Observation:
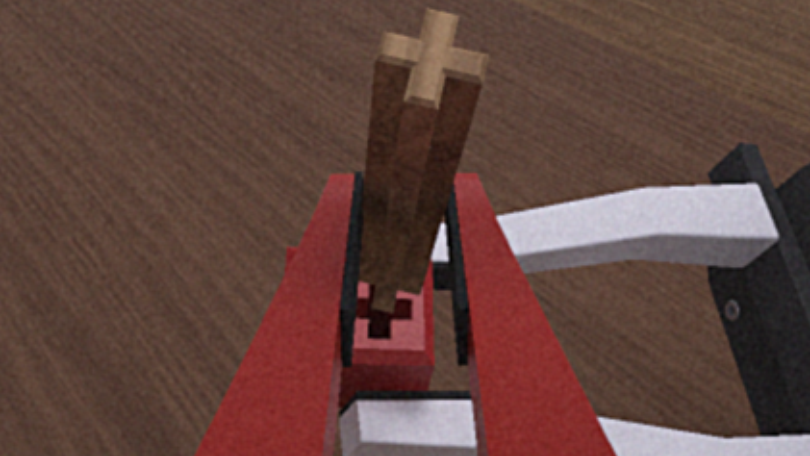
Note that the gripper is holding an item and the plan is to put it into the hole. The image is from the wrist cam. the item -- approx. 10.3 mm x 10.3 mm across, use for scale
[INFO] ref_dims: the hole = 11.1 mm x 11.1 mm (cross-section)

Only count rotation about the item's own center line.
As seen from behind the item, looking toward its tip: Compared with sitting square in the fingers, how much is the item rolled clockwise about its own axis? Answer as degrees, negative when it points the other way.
13

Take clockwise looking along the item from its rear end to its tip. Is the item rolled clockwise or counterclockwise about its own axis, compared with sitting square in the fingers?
Clockwise

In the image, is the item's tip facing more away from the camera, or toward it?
Away
